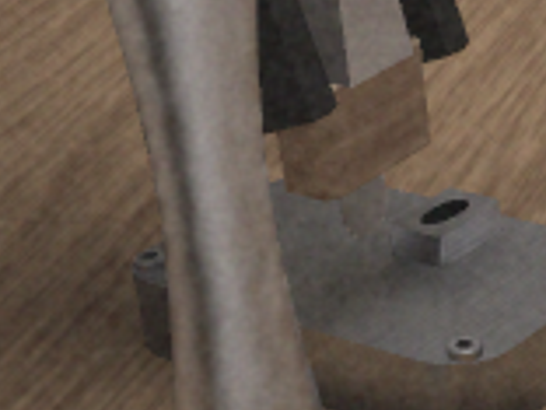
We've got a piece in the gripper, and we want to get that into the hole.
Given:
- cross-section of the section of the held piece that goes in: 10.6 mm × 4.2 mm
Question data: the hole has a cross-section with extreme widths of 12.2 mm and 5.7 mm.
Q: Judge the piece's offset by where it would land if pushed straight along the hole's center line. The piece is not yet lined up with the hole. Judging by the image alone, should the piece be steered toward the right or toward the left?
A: Toward the right
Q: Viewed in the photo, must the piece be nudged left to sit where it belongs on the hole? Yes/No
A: No
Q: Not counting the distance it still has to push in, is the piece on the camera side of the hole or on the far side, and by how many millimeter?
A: On the camera side, 17 mm.
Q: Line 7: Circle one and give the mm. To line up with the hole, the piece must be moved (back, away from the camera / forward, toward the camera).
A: Back, away from the camera, 17 mm
